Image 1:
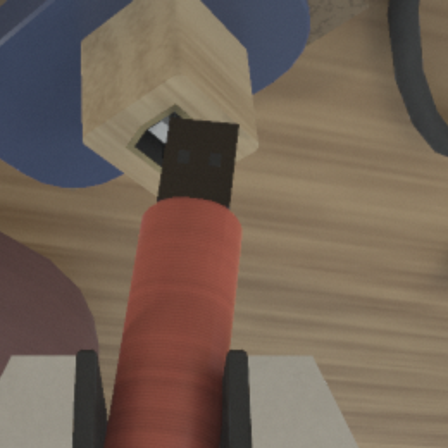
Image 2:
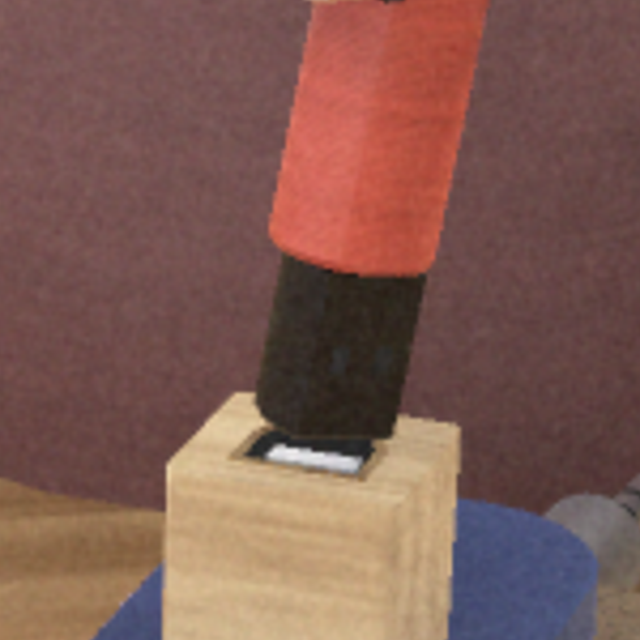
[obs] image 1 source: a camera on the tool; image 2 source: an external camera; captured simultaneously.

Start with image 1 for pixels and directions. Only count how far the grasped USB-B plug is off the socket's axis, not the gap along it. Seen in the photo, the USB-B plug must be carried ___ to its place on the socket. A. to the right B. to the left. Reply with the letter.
B

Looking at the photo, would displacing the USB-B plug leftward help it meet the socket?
Yes

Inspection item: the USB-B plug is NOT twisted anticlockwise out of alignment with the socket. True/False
False

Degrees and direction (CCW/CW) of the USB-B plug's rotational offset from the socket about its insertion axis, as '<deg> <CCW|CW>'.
50.7 CCW

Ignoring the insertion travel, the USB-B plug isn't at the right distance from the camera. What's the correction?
Move it farther from the camera.

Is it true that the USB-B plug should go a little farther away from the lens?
Yes

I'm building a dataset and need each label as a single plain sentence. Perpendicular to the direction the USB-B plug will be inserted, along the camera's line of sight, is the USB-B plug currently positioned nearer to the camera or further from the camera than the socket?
It is positioned nearer to the camera.

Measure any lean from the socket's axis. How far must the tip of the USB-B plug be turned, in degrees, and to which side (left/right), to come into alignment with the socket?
10.2 degrees, left

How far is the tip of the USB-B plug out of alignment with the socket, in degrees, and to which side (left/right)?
10.2 degrees, right

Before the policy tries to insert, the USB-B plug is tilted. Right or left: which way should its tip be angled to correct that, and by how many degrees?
Left, 10.2 degrees
